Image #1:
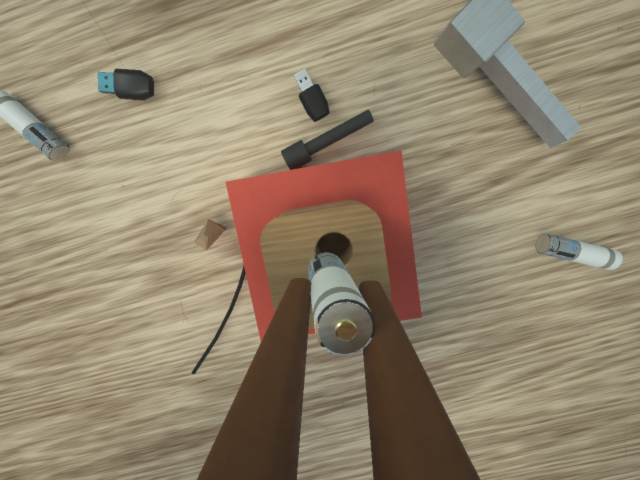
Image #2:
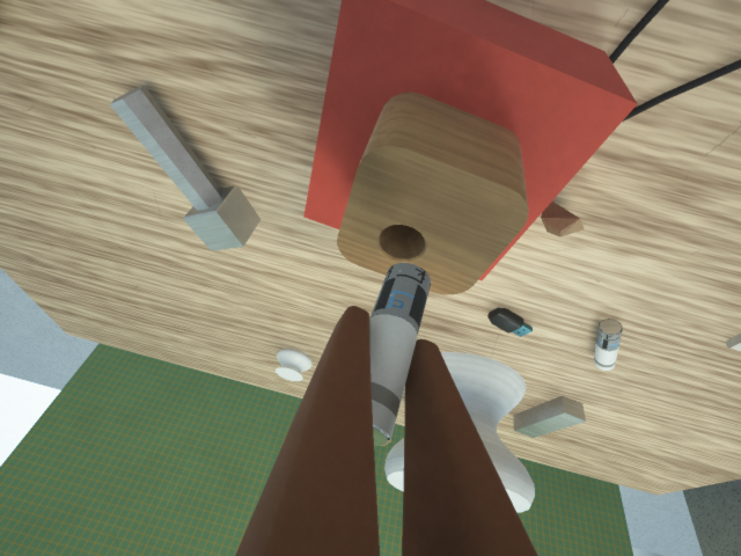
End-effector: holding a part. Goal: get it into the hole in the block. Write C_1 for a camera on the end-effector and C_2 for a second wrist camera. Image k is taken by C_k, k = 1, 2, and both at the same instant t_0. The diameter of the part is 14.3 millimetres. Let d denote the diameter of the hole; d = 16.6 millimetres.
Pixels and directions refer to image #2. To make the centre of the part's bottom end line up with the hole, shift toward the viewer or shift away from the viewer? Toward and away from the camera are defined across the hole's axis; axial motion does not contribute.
away
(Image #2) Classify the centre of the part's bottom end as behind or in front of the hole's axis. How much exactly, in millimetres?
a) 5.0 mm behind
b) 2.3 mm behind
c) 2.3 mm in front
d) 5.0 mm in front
c
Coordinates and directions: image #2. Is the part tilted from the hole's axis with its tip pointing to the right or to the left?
right
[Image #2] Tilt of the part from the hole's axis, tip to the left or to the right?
right
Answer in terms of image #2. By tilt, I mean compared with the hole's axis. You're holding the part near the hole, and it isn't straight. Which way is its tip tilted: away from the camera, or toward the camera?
away
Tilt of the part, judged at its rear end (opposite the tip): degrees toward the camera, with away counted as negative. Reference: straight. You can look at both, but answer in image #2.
2°
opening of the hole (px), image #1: (334, 251)
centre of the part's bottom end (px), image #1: (325, 270)
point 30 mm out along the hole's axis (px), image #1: (335, 269)
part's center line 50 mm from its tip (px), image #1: (345, 328)
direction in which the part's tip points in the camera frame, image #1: [-0.07, -0.18, 0.98]
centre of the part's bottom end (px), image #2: (408, 278)
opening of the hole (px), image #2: (401, 243)
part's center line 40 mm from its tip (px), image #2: (372, 392)
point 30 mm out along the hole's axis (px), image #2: (386, 311)
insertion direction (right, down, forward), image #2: [0.21, -0.74, 0.64]
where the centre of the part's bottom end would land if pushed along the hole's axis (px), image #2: (415, 241)
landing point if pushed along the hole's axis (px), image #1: (326, 259)
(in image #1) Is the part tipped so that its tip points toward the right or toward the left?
Its tip points toward the left.
